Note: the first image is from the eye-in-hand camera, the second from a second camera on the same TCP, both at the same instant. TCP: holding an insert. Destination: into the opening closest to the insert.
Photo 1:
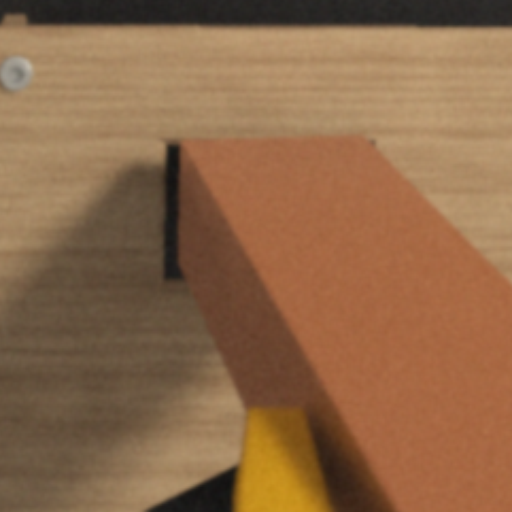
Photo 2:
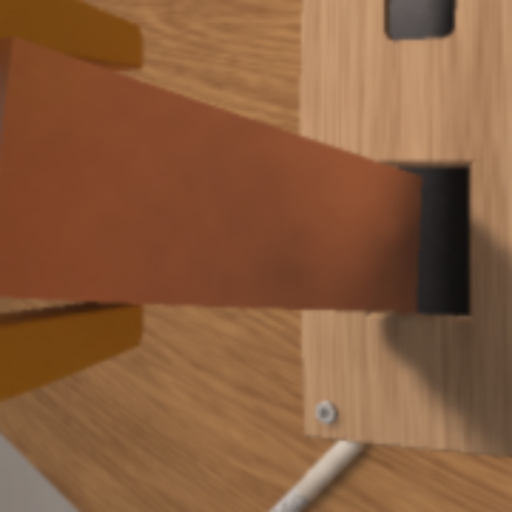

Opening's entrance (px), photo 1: [263, 217]
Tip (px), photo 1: [269, 199]
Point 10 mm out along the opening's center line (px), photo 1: [270, 241]
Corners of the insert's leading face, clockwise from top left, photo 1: [180, 139], [362, 134], [353, 255], [178, 262]
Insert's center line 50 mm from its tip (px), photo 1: [374, 352]
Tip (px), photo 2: [376, 243]
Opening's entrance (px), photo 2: [418, 241]
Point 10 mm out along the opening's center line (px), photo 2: [394, 244]
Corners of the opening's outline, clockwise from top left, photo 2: [369, 167], [468, 166], [469, 317], [370, 312]
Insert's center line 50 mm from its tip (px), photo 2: [215, 215]
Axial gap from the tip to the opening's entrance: 7.3 mm
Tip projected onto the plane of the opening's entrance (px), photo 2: [394, 241]
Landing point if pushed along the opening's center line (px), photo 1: [264, 183]
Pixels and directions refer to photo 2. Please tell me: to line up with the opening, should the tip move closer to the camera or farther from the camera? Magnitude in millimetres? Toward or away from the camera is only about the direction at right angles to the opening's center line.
Closer, 4.7 mm
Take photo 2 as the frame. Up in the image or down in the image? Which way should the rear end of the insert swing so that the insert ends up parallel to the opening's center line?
Down
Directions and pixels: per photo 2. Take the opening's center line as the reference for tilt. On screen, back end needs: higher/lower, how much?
Lower, 7°
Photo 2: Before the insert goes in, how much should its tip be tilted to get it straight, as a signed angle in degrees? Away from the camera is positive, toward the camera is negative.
-2°
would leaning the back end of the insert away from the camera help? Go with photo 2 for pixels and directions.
yes
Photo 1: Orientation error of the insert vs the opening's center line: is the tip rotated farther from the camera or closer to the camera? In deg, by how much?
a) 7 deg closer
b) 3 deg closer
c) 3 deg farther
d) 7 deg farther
b
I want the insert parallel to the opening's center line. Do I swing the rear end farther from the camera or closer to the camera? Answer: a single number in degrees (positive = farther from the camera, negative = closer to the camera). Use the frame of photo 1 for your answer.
-3
